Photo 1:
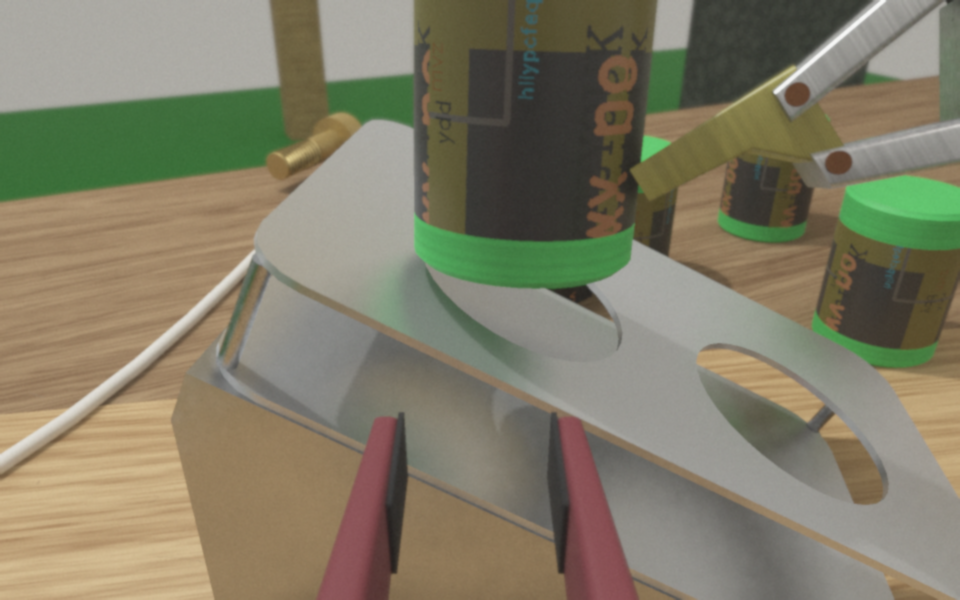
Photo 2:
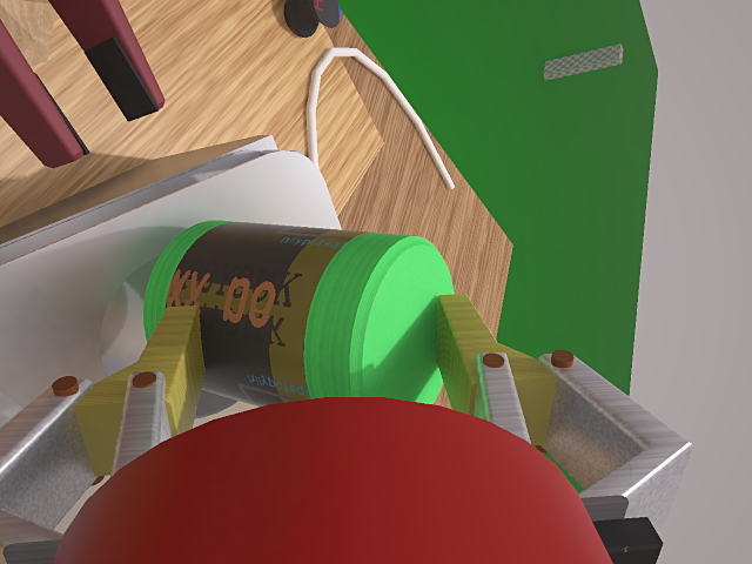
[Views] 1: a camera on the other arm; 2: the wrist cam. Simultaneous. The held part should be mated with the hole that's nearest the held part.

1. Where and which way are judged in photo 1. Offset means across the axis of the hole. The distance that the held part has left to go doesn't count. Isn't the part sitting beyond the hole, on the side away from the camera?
No

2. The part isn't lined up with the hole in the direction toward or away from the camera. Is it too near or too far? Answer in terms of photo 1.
Too near

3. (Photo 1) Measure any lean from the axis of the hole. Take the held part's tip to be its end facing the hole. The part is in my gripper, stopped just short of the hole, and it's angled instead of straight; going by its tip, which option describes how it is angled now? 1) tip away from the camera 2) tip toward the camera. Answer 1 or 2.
2

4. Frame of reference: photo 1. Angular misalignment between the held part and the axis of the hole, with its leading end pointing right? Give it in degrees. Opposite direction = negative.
26

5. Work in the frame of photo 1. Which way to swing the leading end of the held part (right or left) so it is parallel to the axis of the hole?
left

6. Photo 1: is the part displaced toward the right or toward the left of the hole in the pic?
toward the left

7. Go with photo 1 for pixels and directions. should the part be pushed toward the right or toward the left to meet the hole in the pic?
toward the right
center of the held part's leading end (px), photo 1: (521,255)
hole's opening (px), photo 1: (524,284)
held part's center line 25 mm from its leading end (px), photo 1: (526,150)
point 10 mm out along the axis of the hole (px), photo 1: (542,254)
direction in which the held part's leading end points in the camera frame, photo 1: [-0.03, 0.94, 0.34]
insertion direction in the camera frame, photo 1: [-0.42, 0.77, 0.48]
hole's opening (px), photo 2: (196,335)
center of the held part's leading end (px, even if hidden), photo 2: (209,303)
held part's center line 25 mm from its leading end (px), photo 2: (271,314)
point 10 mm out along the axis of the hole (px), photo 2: (205,343)
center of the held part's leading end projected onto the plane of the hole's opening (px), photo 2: (198,294)
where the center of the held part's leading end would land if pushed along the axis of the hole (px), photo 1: (498,296)

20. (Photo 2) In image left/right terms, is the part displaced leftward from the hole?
No

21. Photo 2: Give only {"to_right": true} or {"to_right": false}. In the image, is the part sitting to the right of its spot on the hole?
{"to_right": true}
